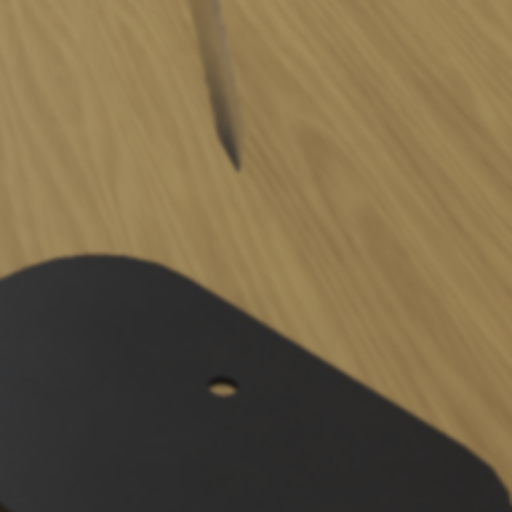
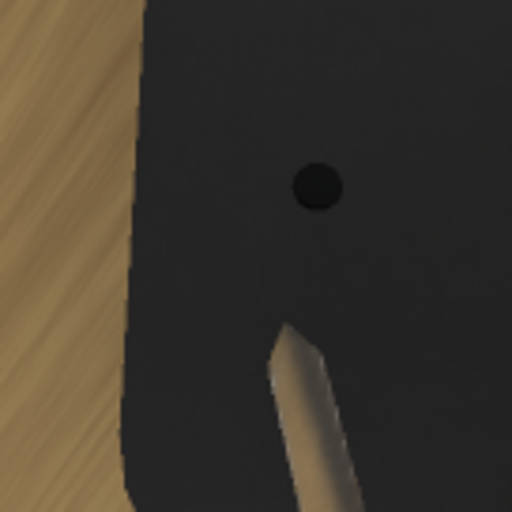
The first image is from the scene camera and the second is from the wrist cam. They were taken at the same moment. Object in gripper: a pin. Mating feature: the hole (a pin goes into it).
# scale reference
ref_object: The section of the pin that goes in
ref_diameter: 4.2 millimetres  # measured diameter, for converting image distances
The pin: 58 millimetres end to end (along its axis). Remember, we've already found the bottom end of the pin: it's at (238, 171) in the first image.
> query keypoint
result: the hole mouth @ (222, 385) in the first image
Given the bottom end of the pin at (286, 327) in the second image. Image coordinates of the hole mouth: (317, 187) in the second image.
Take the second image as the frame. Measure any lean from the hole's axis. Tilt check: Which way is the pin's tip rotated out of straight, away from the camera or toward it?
The tip is rotated 6° toward the camera.

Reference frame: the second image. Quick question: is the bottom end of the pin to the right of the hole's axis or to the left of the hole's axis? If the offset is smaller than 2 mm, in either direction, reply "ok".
ok

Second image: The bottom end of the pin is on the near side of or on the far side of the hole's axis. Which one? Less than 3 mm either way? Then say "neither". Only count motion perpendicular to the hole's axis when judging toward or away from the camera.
neither

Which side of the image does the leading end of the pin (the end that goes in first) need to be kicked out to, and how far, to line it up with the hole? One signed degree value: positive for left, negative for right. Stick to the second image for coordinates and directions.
-11°

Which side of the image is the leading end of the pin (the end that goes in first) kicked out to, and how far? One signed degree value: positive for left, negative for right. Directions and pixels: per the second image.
11°
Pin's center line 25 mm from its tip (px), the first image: (208, 20)
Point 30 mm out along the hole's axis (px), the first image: (230, 218)
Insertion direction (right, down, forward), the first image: [0.02, 0.88, 0.48]
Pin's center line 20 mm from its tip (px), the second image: (320, 462)
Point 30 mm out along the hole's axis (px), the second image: (302, 297)
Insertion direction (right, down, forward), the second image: [0.01, -0.38, 0.92]
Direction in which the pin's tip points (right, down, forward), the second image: [-0.16, -0.49, 0.86]
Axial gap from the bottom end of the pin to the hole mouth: 37.8 mm
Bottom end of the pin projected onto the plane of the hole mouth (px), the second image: (308, 182)
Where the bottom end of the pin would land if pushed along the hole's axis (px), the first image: (228, 384)

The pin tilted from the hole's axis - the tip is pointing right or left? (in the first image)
Right
